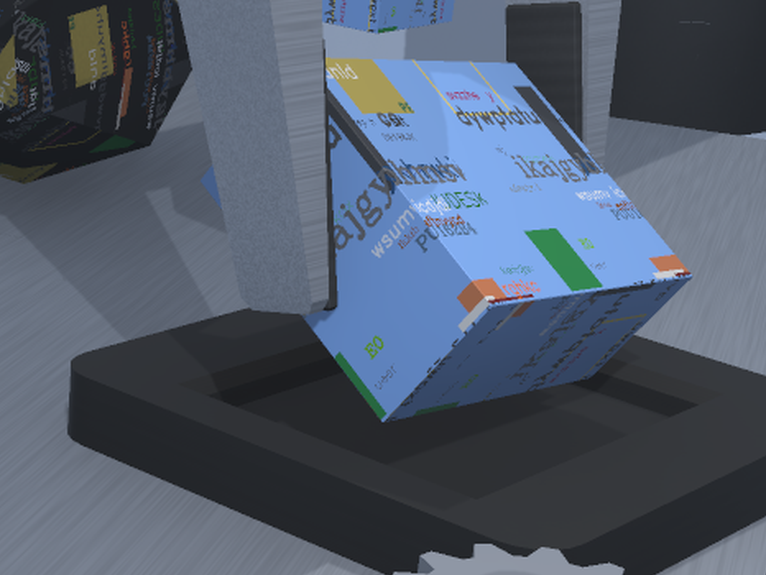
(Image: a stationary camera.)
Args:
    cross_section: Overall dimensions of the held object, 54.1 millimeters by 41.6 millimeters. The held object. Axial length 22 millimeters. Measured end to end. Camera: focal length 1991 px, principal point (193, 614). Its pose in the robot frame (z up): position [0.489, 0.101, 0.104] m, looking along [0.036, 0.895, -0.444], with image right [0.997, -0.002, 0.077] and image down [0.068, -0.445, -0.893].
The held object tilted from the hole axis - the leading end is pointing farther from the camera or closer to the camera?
Farther
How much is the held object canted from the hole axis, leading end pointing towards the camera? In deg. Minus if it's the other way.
-14
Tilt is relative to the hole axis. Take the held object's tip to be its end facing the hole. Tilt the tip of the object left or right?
Right
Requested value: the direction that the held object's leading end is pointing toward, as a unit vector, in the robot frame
[-0.48, 0.29, -0.83]
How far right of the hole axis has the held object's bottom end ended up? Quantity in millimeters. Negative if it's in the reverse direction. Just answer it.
-9.2
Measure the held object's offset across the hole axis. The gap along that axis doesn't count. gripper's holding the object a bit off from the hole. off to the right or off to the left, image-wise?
to the left
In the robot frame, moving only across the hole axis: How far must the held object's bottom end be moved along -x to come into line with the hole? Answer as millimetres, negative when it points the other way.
-9.3
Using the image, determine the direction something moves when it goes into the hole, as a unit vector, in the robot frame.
[0.00, 0.00, -1.00]
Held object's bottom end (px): (405, 285)
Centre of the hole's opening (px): (457, 389)
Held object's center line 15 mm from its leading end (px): (472, 209)
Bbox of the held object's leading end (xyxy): [199, 170, 589, 423]
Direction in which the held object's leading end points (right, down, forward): [-0.54, 0.58, 0.61]
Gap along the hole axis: 14.5 mm
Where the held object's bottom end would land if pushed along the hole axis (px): (392, 383)
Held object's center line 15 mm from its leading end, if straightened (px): (418, 178)
